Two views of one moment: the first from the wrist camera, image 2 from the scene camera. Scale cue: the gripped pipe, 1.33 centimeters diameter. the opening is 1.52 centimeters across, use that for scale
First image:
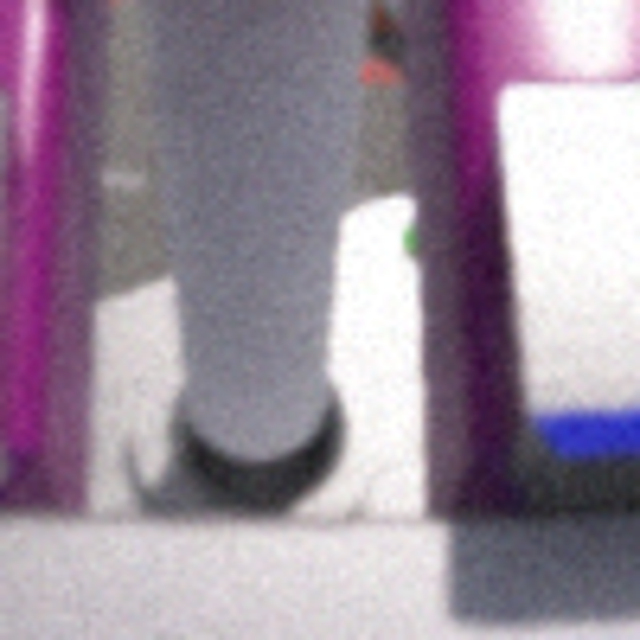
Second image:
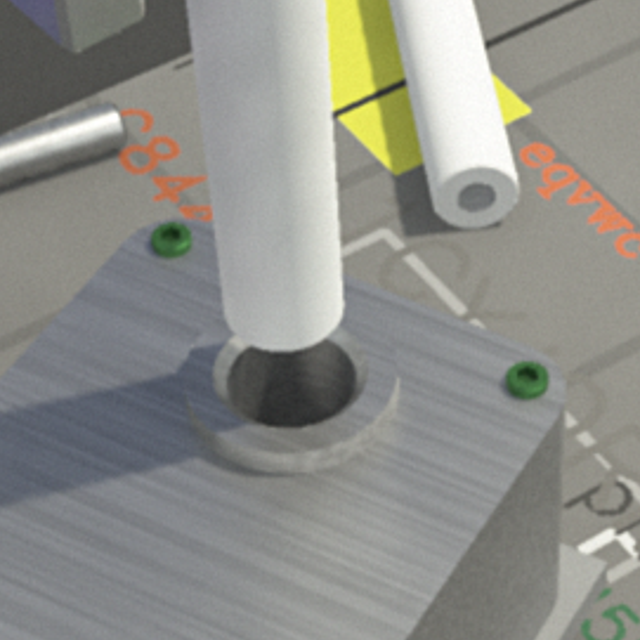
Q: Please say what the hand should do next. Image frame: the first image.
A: It's lined up and straight, so slide it straight in.
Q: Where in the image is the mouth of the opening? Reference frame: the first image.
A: x=258, y=427
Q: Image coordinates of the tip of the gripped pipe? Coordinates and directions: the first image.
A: x=255, y=393
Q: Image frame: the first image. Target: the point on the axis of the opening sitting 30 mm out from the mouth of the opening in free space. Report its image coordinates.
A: x=250, y=320
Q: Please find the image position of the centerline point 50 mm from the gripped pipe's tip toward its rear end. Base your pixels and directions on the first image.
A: x=255, y=164
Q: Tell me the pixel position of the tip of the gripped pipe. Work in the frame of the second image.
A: x=283, y=306
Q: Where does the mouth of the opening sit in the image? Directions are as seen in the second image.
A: x=290, y=371
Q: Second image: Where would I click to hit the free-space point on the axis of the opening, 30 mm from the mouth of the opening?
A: x=270, y=178
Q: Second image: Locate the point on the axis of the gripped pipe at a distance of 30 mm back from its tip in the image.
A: x=265, y=103
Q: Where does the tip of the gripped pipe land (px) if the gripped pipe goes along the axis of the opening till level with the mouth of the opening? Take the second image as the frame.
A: x=290, y=371
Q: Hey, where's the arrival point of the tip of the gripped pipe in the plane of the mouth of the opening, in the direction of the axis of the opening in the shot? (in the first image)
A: x=258, y=427
